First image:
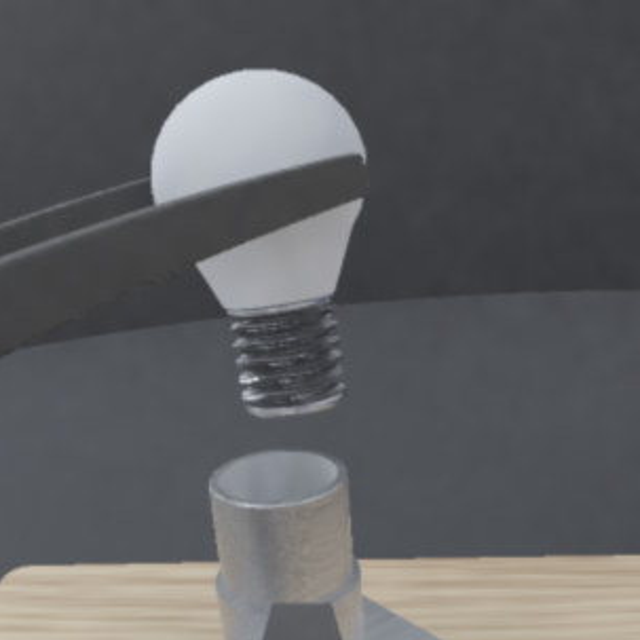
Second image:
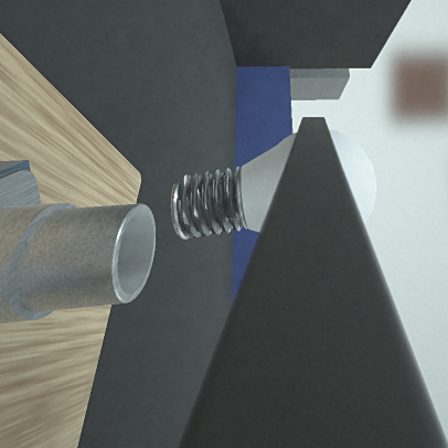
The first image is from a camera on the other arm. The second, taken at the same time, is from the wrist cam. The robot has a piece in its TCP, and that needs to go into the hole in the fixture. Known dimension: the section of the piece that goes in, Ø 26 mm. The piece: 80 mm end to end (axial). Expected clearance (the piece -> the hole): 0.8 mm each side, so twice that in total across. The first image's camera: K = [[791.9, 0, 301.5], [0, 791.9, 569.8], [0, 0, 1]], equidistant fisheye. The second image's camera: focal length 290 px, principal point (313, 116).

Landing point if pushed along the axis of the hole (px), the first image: (299, 448)
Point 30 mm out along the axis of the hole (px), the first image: (265, 349)

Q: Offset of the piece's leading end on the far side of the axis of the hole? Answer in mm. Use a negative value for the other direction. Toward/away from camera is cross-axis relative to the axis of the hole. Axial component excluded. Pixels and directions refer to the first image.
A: +15.0

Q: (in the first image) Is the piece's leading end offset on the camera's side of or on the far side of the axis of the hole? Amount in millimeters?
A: 15.0 mm to the far side
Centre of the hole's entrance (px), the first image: (277, 474)
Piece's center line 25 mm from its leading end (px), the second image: (244, 196)

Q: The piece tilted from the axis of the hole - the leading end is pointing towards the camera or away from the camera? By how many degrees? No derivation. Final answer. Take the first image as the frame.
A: 5° towards

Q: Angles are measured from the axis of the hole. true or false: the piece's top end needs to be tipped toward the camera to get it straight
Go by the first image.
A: true
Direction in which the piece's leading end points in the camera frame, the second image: [-0.98, 0.14, -0.11]
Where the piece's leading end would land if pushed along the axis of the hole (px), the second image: (150, 209)
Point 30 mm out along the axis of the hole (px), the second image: (223, 242)
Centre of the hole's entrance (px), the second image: (138, 249)
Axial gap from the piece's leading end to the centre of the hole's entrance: 12.1 mm

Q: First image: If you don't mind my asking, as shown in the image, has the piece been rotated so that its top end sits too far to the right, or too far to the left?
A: Its top end sits 4° too far to the left.

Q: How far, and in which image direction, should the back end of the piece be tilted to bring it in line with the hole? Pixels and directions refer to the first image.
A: 4° to the right

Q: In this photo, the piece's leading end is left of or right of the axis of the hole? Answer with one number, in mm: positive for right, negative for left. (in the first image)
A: +5.8

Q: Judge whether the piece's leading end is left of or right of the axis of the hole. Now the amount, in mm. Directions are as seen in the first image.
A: 5.8 mm right
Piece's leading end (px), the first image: (296, 402)
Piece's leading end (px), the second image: (182, 207)
